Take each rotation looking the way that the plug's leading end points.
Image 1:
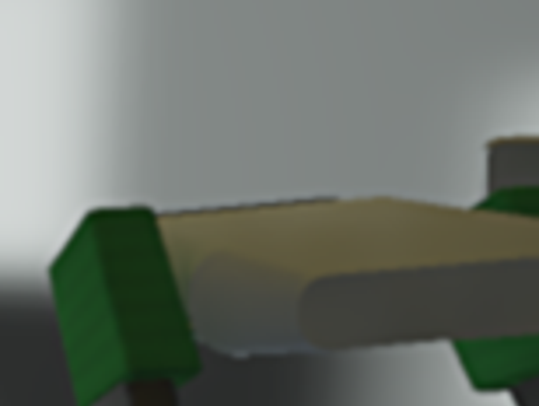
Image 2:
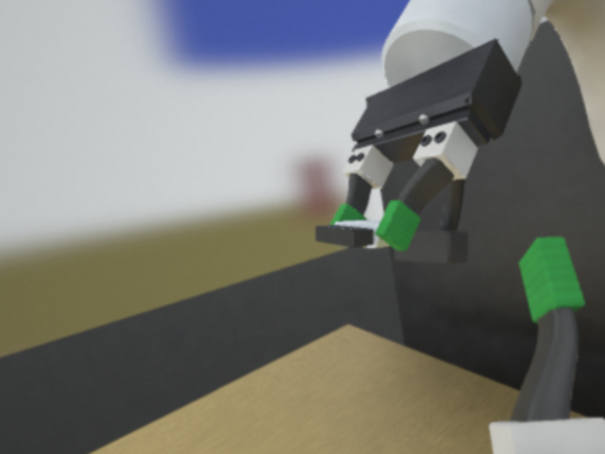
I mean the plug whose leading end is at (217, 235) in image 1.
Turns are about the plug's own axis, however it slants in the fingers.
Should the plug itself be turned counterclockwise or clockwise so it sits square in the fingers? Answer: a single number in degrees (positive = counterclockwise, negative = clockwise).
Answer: -3

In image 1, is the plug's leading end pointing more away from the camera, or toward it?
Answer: Away

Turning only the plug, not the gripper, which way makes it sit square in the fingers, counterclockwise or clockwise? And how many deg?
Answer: Clockwise, 3 degrees
